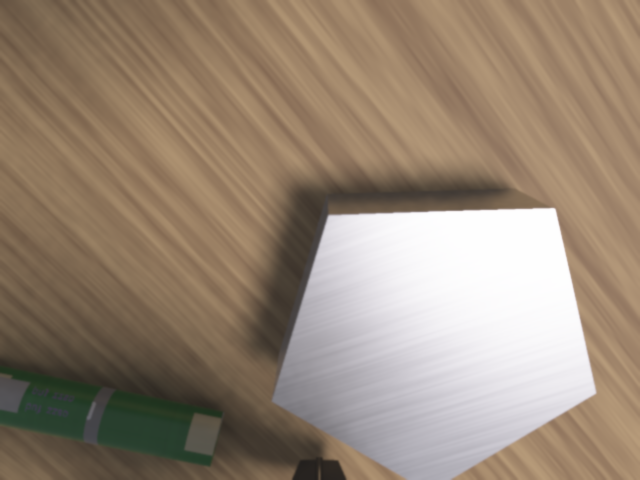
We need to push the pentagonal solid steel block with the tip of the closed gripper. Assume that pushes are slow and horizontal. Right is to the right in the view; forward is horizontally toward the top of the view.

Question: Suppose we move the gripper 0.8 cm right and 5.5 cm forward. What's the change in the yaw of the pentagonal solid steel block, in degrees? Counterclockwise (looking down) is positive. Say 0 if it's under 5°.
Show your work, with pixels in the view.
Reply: The push goes from (319, 471) to (346, 313).
In the view, it goes mostly up.
The center of mass is at (425, 328). Projected to the push's height, it's at (421, 319).
The push's line passes left of the center of mass.
Pushing up, left of the center of mass, turns it clockwise.
Answer: -27
